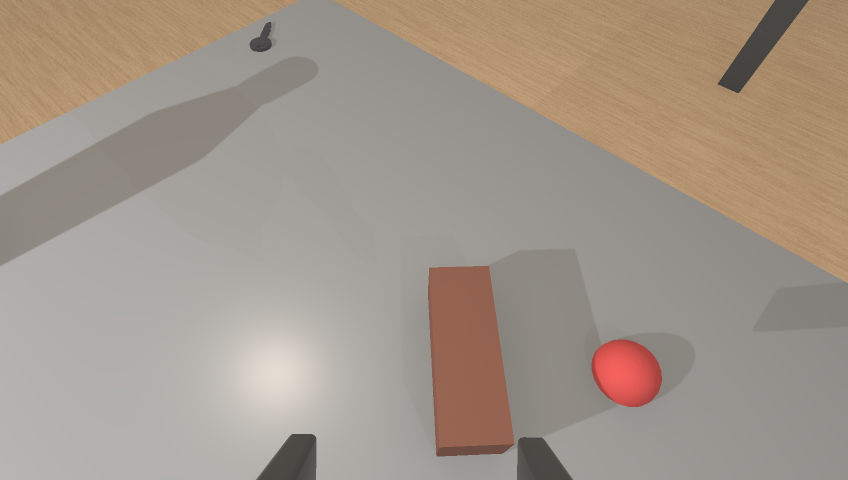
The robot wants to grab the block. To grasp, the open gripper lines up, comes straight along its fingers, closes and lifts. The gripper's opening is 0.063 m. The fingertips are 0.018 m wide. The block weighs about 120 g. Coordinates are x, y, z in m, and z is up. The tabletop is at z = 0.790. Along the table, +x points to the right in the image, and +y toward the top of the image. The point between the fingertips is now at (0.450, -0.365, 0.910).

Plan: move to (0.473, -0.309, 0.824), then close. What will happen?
It's held firmly, and lifts cleanly.
